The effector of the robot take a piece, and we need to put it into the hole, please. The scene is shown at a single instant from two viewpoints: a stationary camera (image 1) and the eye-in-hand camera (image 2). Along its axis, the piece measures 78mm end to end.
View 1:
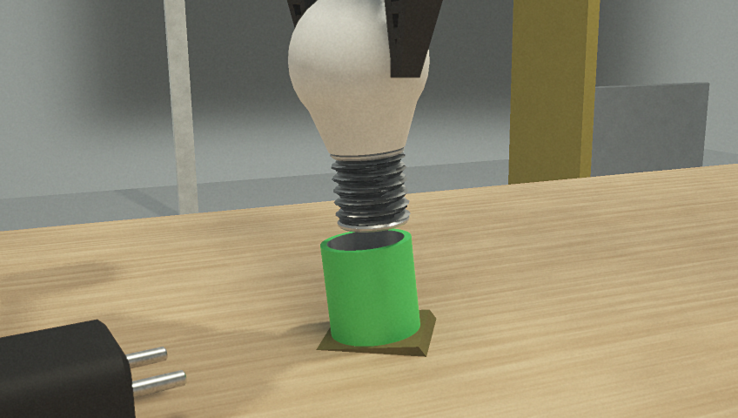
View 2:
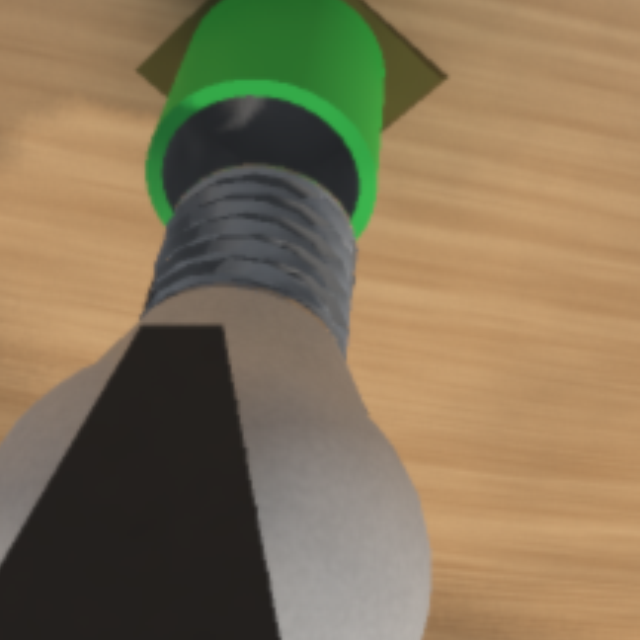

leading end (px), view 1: [373, 222]
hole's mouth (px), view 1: [365, 239]
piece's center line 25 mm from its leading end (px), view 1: [367, 151]
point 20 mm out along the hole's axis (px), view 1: [359, 183]
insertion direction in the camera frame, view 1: [0.11, 0.97, 0.20]
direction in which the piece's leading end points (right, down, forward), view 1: [0.09, 0.97, 0.23]
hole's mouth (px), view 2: [259, 183]
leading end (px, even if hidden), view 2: [263, 238]
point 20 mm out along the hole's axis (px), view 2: [239, 270]
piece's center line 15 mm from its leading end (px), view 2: [248, 311]
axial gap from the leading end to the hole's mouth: 6.5 mm
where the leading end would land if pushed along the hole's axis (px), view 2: [268, 212]
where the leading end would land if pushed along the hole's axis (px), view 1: [375, 241]
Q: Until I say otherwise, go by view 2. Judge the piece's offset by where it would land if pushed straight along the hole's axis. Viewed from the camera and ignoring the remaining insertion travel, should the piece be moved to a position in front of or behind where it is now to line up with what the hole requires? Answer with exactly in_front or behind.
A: in_front
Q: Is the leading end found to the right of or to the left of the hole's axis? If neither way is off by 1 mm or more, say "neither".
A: right
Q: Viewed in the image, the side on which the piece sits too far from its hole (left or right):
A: Right
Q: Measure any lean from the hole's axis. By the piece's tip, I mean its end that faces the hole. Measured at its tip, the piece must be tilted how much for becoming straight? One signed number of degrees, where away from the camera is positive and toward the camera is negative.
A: +2°
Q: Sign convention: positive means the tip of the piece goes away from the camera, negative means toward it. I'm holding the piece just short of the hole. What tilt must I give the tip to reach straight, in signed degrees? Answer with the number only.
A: 2
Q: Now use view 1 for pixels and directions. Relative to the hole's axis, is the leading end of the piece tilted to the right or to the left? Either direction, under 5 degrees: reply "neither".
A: neither
